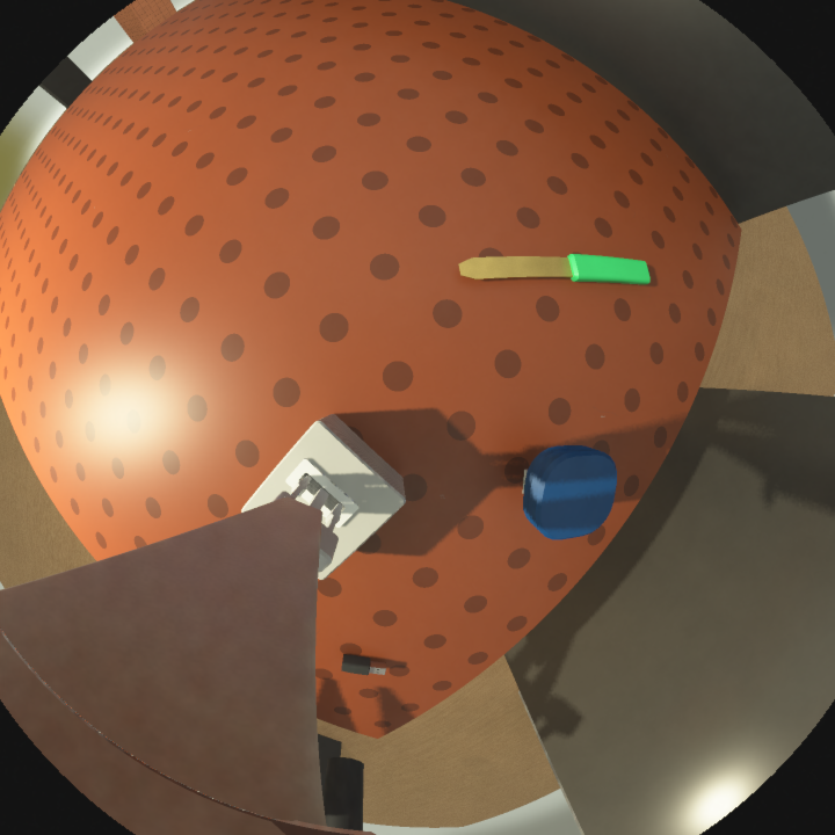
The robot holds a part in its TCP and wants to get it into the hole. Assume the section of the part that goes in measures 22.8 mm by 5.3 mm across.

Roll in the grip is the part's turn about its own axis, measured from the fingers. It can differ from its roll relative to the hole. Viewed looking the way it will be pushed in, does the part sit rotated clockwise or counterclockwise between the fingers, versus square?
clockwise
